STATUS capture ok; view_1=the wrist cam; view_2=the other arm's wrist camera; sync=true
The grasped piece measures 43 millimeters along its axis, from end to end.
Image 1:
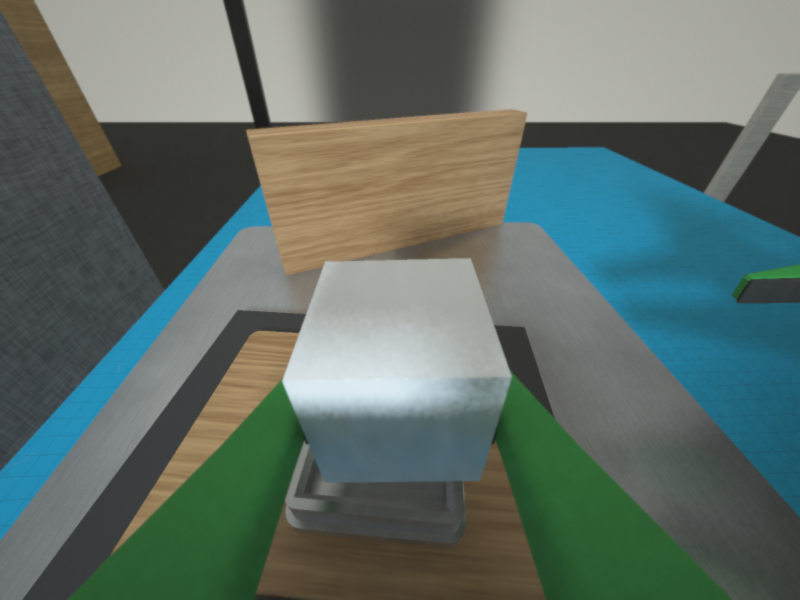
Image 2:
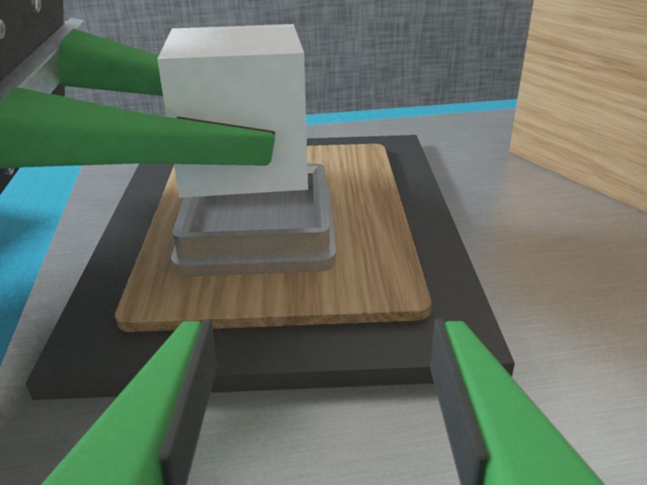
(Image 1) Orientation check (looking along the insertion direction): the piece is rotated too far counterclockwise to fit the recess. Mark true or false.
True

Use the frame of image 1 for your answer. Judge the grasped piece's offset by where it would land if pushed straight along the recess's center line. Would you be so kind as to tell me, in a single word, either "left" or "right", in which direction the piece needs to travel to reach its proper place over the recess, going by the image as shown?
left

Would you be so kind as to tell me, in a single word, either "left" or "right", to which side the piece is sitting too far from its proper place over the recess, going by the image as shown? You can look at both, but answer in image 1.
right

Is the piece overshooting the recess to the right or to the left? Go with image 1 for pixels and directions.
right

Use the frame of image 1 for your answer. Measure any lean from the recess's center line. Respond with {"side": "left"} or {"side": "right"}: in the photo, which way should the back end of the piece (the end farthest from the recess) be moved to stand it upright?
{"side": "right"}

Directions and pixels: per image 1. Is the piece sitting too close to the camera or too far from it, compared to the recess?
Too close
